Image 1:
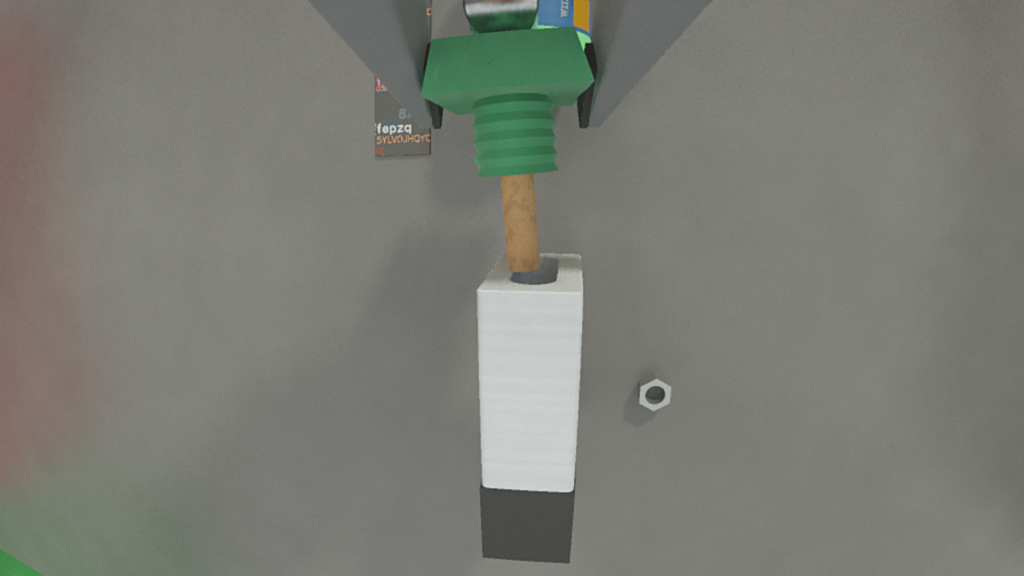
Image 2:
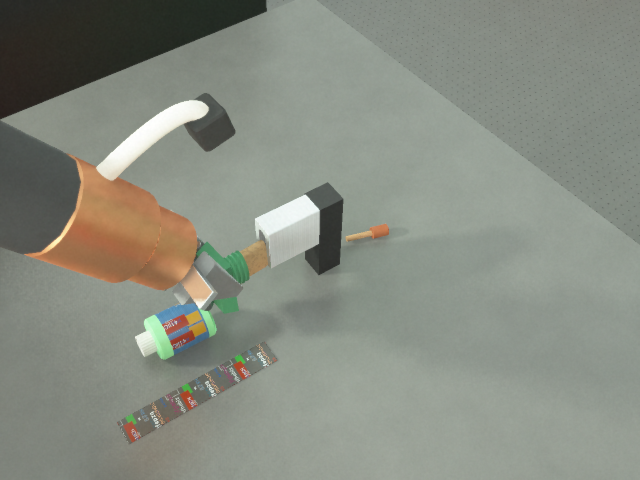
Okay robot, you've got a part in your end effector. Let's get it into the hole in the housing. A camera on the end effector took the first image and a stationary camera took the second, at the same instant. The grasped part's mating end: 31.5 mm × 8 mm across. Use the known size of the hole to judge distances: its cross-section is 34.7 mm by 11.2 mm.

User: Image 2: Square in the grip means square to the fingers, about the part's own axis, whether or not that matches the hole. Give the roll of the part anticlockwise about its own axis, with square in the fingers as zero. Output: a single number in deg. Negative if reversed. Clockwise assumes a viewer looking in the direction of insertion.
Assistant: -2

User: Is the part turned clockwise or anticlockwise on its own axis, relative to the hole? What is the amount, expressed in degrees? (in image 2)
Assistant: Anticlockwise, 5 degrees

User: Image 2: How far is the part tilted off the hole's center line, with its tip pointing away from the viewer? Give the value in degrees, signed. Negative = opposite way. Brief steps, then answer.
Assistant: If it were straight, the part would be seen about 73° from end-on
It's seen about 70° from end-on
Its back end leans 73 - 70 = 3° toward the viewer, so its tip points away from the viewer
Answer: 3

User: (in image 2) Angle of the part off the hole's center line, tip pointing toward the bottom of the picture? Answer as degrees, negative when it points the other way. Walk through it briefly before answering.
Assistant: Tip at (264, 252)
30 mm back along its center line: (236, 269)
If it were straight, that would be at (234, 267)
The difference has a component of 2.0 px toward the bottom of the picture
At about 1.17 px/mm, that's 2.0 / 1.17 = 1.7 mm
Its back end leans asin(1.7 / 30) = 3° that way, so its tip points toward the top of the picture
Answer: -3

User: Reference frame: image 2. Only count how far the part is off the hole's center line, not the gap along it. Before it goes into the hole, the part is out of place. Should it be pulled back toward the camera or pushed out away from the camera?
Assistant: Pulled back

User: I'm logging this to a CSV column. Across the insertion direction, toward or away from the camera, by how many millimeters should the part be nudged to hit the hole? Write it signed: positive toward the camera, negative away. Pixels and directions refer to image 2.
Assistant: 3.8

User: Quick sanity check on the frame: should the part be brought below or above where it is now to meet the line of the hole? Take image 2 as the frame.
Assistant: Above
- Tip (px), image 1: (524, 259)
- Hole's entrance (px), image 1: (536, 269)
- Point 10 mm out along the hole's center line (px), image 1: (537, 230)
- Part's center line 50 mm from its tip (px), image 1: (509, 75)
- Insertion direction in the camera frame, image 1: [0.00, 0.97, 0.24]
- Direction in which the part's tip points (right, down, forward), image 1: [0.08, 0.97, 0.25]
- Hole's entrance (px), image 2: (262, 244)
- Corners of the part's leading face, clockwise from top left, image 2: (260, 238), (265, 243), (268, 266), (263, 261)
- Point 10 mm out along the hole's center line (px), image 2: (252, 249)
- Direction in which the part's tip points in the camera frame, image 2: [0.78, -0.47, 0.42]
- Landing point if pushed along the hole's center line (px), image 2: (265, 252)
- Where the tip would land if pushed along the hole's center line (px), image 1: (524, 263)

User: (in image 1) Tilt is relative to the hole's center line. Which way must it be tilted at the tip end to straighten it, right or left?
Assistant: left

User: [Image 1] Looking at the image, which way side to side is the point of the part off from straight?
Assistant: Right
